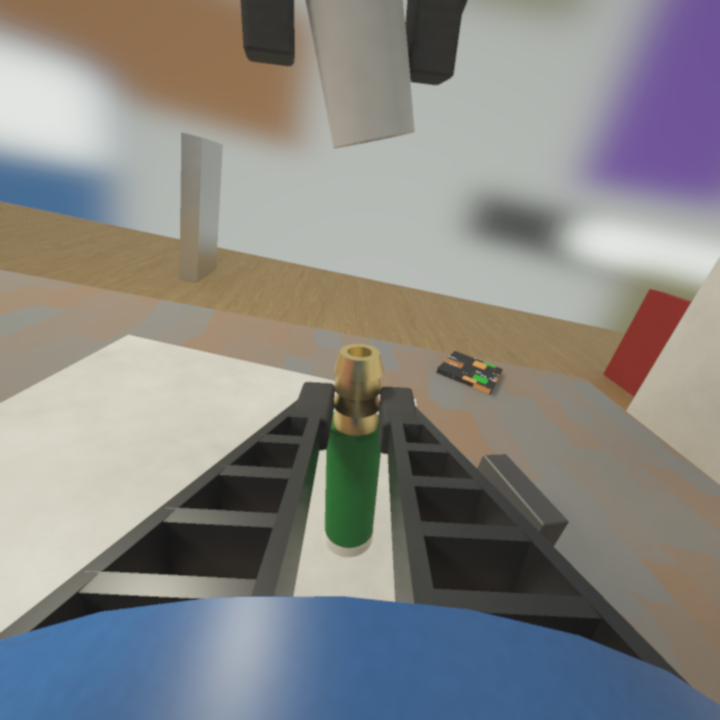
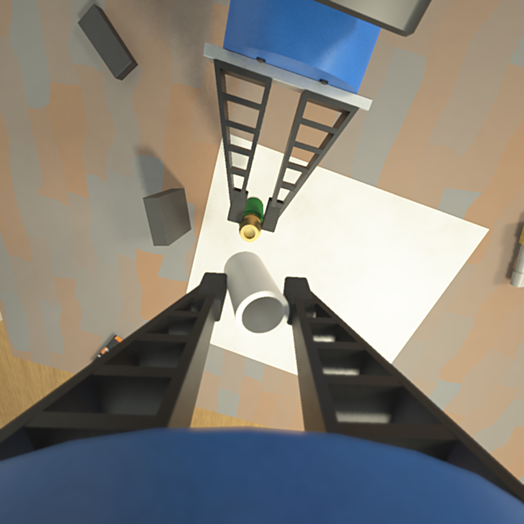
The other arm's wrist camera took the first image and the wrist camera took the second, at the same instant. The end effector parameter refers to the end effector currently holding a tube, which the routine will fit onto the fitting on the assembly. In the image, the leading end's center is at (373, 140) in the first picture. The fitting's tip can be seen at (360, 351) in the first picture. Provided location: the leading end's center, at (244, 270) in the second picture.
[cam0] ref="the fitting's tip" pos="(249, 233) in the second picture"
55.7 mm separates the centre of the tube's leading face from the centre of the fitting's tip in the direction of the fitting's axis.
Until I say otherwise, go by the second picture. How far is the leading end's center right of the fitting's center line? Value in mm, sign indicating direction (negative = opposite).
-0.1
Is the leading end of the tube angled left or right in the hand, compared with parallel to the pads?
left
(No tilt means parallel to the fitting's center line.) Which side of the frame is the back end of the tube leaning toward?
Right
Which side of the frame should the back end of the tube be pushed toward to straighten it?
Left
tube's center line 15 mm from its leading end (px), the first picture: (362, 62)
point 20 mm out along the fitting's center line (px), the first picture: (364, 287)
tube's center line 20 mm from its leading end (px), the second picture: (252, 290)
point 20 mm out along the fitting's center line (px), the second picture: (248, 244)
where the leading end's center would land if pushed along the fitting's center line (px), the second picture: (249, 233)
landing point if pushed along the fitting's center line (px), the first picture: (360, 351)
